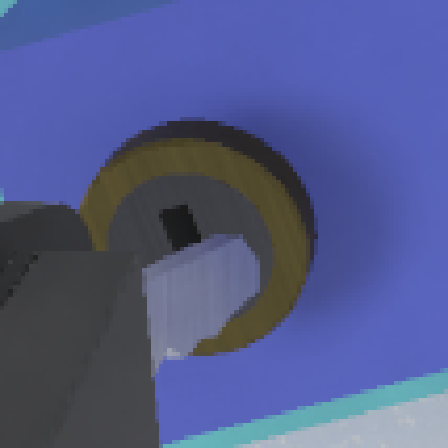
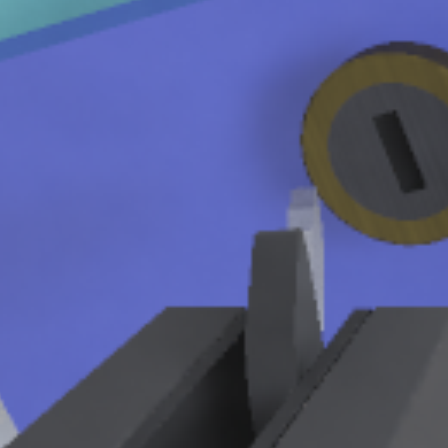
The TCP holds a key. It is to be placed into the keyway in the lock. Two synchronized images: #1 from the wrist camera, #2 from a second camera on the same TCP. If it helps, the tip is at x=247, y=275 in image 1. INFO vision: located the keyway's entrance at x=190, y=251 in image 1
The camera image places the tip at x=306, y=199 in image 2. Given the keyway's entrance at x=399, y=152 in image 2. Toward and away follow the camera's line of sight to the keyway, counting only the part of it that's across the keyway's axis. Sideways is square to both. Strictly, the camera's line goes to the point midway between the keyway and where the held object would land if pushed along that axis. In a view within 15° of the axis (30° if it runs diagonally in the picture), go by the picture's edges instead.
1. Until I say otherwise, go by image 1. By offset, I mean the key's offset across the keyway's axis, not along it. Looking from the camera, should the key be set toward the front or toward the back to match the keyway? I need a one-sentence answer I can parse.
It should be set toward the back.

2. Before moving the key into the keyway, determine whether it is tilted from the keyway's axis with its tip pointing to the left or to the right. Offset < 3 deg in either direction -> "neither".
Right

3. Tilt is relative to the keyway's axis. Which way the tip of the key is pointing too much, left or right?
It points too much to the right.

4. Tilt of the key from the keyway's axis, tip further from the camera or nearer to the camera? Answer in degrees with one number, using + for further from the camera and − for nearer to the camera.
1

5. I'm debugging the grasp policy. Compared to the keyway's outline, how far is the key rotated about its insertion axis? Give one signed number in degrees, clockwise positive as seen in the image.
16°

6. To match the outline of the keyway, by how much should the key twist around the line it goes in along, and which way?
Anticlockwise, 16°.

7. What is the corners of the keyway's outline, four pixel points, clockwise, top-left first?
x=158, y=211, x=187, y=203, x=222, y=290, x=193, y=298

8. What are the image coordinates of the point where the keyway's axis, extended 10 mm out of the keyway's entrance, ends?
x=164, y=300

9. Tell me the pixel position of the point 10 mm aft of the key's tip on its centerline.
x=186, y=307

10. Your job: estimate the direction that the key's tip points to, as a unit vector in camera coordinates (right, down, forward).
[0.26, -0.23, 0.94]

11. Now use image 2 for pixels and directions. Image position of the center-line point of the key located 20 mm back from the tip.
x=302, y=308

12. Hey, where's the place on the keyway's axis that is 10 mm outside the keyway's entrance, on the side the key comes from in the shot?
x=371, y=183

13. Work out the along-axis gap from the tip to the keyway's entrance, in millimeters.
9

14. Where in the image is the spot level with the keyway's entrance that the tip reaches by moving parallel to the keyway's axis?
x=335, y=170

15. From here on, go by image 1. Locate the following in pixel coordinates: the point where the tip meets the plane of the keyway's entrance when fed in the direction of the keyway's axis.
x=266, y=231

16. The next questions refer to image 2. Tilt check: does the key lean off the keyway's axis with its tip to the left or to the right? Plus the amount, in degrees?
15 deg left

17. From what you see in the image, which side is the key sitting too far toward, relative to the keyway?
The left
